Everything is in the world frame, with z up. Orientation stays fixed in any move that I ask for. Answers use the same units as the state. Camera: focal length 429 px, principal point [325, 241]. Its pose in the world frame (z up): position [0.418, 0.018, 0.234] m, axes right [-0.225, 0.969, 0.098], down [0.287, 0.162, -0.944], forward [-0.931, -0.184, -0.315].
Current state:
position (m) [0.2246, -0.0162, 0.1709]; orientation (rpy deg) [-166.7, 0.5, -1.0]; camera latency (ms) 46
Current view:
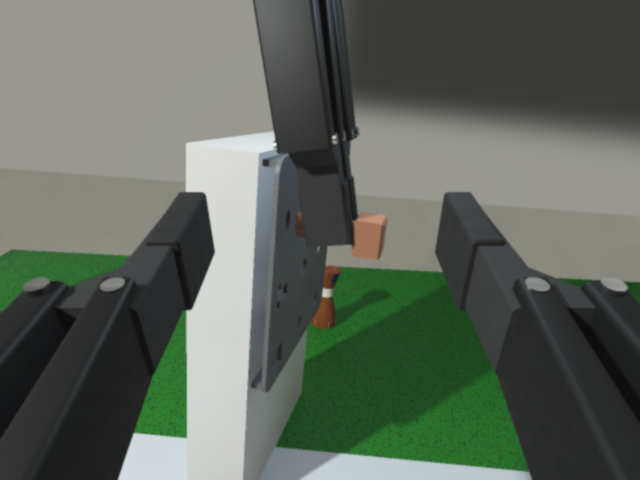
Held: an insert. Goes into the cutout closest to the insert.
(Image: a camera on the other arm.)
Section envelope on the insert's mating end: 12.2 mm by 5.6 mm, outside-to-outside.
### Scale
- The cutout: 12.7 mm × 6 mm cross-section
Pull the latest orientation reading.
[-166.7, 0.5, -1.0]
